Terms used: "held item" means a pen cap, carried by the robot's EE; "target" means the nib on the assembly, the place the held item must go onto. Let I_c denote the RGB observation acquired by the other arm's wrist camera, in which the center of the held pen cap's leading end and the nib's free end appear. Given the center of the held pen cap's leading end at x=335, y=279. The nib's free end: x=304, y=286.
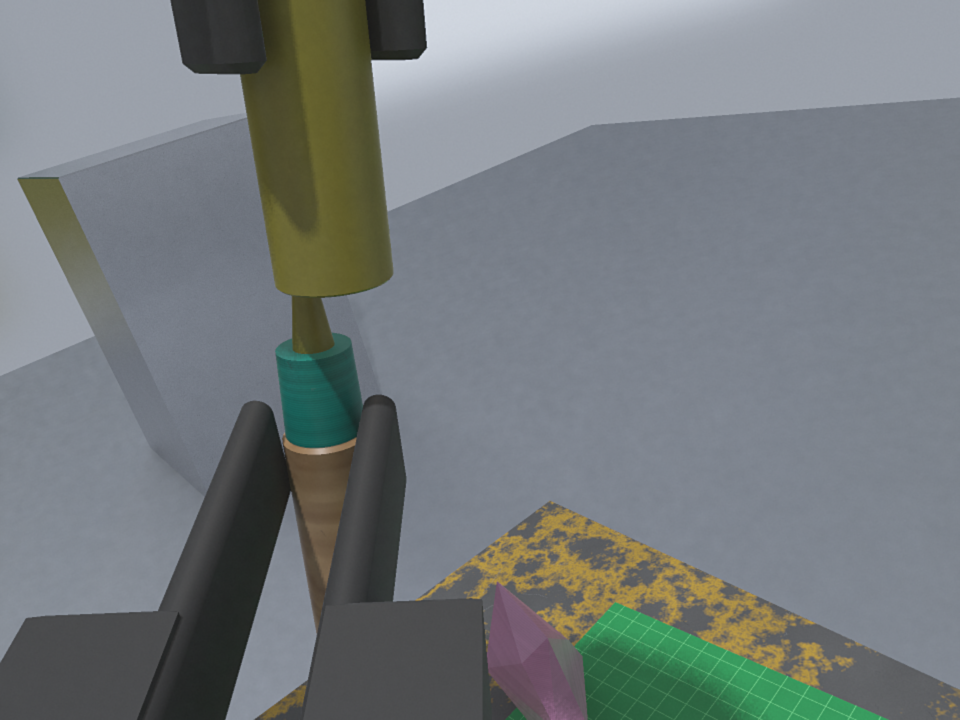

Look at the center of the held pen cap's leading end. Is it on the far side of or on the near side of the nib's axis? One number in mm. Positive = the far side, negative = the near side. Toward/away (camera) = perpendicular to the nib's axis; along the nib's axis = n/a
-4.0
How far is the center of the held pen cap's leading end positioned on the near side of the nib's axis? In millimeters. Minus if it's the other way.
4.0
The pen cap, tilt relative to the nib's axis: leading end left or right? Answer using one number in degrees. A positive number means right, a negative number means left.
0
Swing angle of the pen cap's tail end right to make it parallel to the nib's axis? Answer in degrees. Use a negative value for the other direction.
0
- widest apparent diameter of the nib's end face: 26 px
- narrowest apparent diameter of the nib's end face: 7 px
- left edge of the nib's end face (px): x=291, y=288
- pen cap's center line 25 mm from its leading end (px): x=304, y=53
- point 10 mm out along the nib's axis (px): x=292, y=205
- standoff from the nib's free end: 1.5 mm
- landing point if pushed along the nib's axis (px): x=336, y=292
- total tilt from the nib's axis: 0°
